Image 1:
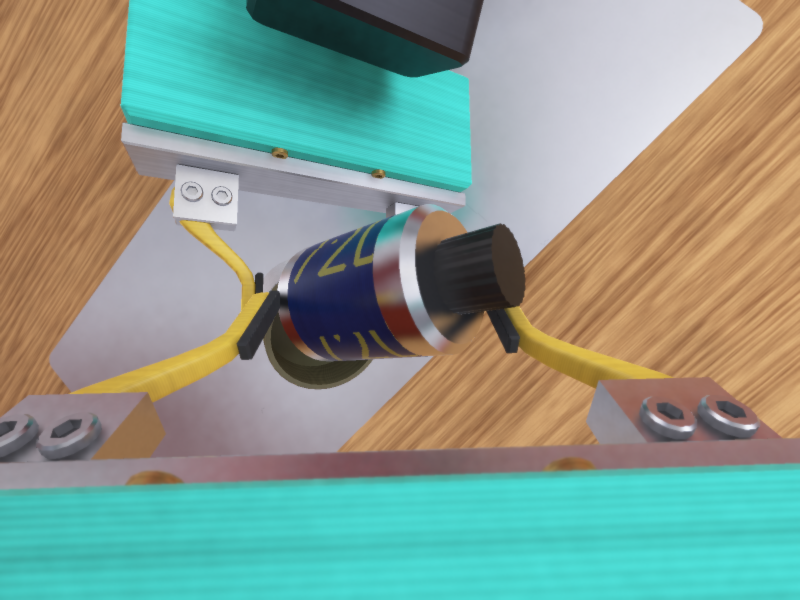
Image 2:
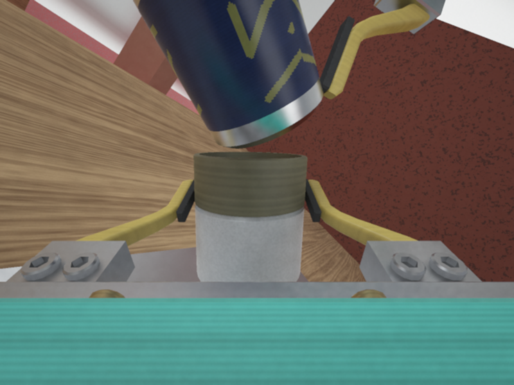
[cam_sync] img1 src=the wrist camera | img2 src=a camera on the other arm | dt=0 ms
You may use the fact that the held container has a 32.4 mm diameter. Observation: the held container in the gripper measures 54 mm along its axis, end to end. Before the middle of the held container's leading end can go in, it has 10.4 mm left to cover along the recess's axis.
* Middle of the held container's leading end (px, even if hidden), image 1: (324, 303)
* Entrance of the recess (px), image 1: (328, 333)
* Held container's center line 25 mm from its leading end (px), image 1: (391, 289)
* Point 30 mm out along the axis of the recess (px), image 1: (358, 372)
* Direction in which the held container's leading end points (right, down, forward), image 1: [-0.78, 0.16, 0.60]
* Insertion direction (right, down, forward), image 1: [-0.42, -0.20, 0.88]
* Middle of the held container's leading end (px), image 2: (268, 120)
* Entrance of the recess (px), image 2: (250, 154)
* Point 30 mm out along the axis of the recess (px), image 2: (252, 61)
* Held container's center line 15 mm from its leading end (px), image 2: (246, 67)
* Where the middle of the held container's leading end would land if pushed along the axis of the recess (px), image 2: (267, 157)
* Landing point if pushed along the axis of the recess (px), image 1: (316, 295)
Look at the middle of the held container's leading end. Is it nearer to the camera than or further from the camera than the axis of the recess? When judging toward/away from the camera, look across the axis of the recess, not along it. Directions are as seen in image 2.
Nearer
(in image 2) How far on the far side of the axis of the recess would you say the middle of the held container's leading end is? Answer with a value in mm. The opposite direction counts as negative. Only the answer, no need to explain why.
-12.4
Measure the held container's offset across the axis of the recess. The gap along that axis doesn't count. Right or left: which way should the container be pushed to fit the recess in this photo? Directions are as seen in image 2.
It should be pushed to the left.
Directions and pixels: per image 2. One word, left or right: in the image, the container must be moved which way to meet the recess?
left
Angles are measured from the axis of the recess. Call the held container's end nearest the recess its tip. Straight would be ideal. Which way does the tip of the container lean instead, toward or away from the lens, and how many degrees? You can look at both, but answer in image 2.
Away from the lens, 24°
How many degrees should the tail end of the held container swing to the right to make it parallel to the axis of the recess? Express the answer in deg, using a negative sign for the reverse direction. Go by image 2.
25
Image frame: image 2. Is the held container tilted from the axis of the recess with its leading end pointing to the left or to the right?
Right
